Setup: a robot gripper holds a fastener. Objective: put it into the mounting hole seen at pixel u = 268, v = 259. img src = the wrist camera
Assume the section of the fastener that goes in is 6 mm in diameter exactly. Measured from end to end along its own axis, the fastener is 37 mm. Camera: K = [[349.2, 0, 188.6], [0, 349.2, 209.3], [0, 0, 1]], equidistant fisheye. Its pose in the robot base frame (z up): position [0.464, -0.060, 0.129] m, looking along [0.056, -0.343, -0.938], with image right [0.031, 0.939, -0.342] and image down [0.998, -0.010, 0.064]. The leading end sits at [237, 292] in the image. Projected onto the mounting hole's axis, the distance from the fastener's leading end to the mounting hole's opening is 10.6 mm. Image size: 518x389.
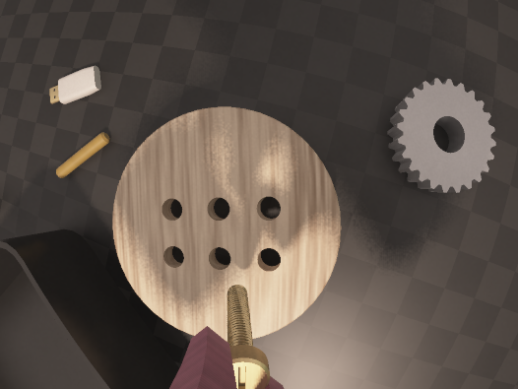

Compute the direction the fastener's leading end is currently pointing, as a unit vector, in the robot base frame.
[-0.21, -0.24, -0.95]
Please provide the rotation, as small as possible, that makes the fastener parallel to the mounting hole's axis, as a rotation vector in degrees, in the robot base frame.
[14, -12, 0]
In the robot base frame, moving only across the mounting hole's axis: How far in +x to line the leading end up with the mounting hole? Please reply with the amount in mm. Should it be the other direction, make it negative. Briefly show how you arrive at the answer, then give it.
Move right ≈ 7.6 mm, along [0.03, 1.00, 0.00]
Move down in the image ≈ -8.1 mm, along [1.00, -0.03, 0.00]
x: 7.6 × 0.03 + -8.1 × 1.0 = -7.9 mm
So: -7.9
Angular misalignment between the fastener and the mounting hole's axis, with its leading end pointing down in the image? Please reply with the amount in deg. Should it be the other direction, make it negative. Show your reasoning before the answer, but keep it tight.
Leading end at [237, 292]
30 mm back along its center line: [240, 359]
If it were straight, that would be at [206, 333]
The difference has a component of 24.7 px down in the image
At about 4.11 px/mm, that's 24.7 / 4.11 = 6.0 mm
Its back end leans asin(6.0 / 30) = 12° that way, so its leading end points up in the image
So: -12
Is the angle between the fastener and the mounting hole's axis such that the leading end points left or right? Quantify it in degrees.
Left, 14°
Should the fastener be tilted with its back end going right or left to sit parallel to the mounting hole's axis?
Left
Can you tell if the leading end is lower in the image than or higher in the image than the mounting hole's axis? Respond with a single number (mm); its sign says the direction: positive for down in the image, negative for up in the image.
+8.1
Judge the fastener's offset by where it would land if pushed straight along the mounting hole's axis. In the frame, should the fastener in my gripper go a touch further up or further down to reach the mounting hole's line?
up
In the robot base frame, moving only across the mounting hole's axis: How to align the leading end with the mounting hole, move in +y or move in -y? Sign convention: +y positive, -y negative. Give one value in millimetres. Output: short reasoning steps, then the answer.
Move right ≈ 7.6 mm, along [0.03, 1.00, 0.00]
Move down in the image ≈ -8.1 mm, along [1.00, -0.03, 0.00]
y: 7.6 × 1.0 + -8.1 × -0.03 = 7.8 mm
So: +7.8
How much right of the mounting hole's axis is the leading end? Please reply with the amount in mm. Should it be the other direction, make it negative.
-7.6
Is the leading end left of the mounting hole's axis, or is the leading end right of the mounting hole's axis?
Left
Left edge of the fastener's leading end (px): [227, 293]
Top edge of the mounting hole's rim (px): [269, 248]
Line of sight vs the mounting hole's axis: 14°
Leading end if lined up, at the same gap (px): [264, 267]
